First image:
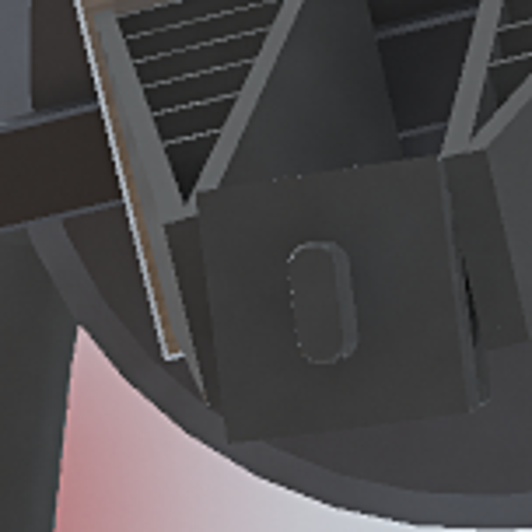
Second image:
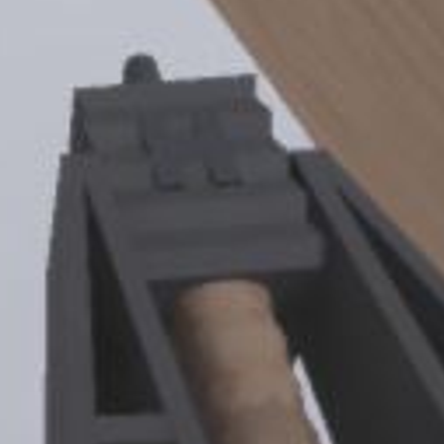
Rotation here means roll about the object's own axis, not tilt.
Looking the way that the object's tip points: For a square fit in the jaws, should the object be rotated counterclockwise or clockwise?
clockwise
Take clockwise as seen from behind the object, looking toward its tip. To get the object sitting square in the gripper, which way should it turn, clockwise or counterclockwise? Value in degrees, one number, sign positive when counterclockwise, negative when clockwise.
-4.6
